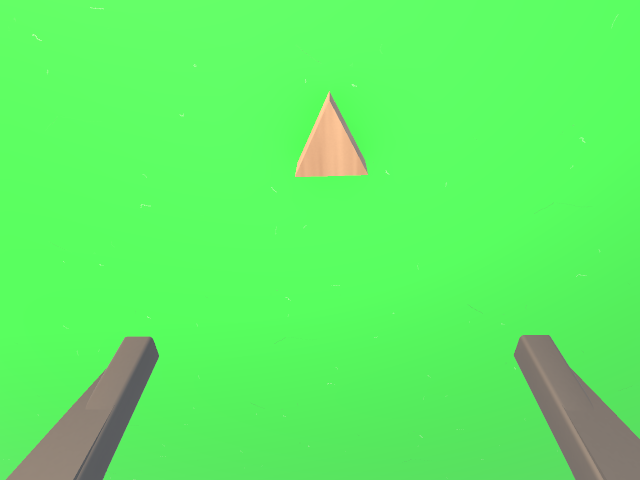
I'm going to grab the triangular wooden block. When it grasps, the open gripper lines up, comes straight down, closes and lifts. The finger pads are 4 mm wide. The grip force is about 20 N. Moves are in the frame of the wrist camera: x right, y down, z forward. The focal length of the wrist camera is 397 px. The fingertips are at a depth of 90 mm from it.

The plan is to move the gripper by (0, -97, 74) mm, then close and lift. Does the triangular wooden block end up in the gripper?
No.

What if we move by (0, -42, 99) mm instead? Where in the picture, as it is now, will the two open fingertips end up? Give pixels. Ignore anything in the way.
(241, 203) and (412, 200)

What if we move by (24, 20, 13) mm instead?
(268, 409) and (583, 410)

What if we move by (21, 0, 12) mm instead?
(257, 333) and (575, 332)

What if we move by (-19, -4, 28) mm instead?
(132, 308) and (405, 306)

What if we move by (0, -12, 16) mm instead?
(181, 286) and (485, 283)
